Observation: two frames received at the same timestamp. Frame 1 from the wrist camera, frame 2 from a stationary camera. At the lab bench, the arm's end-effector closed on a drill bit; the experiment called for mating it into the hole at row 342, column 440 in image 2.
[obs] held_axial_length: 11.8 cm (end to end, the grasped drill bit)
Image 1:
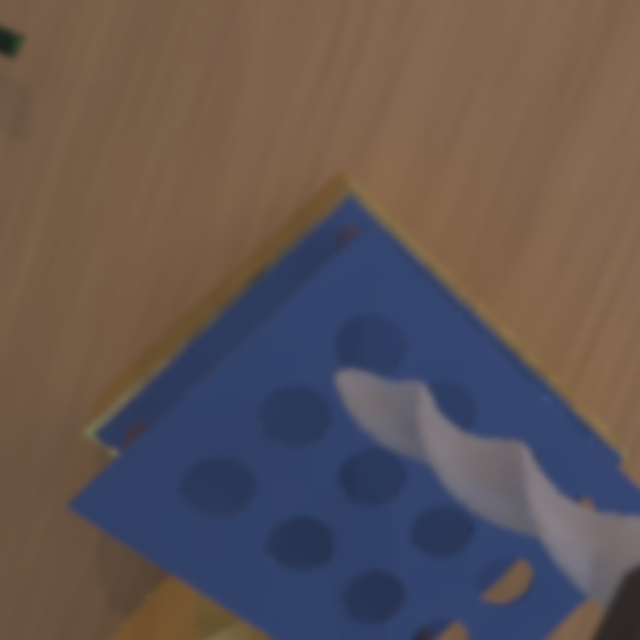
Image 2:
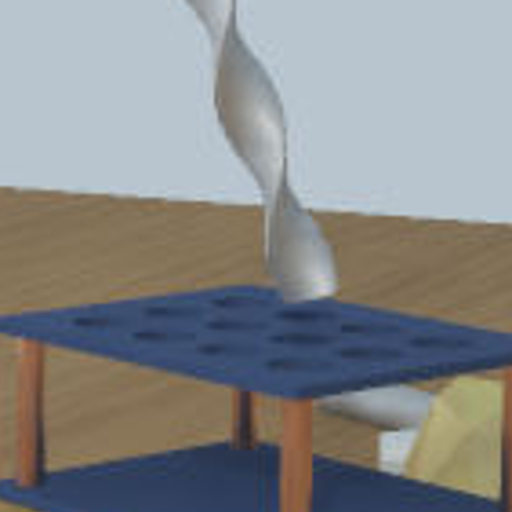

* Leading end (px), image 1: (365, 388)
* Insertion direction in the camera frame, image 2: [0.00, 0.99, 0.17]
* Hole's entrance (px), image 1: (218, 488)
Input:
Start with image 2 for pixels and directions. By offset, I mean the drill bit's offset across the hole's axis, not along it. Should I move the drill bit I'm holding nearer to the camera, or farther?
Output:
I should move it farther.
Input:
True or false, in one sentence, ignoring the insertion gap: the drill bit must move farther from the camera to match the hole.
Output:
True, it must move farther from the camera.
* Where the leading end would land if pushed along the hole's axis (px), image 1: (359, 367)
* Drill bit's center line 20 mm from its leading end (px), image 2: (272, 180)
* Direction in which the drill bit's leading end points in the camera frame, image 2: [0.32, 0.94, 0.13]
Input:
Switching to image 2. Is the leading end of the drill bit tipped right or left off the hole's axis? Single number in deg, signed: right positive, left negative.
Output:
+19
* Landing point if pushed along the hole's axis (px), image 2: (309, 361)
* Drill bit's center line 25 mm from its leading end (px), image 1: (445, 442)
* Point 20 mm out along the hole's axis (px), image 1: (214, 545)
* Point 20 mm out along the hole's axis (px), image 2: (444, 225)
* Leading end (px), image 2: (311, 296)
